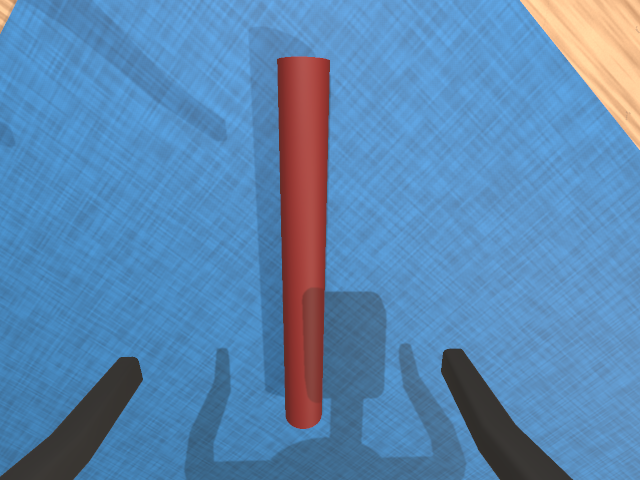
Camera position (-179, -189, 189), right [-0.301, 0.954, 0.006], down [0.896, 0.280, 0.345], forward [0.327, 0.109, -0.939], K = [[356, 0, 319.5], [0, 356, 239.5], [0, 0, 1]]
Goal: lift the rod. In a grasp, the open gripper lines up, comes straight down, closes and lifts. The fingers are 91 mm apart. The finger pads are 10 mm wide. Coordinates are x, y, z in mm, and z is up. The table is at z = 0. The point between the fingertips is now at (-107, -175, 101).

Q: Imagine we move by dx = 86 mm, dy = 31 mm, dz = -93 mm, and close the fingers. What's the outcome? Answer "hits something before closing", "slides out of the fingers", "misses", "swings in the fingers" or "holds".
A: holds
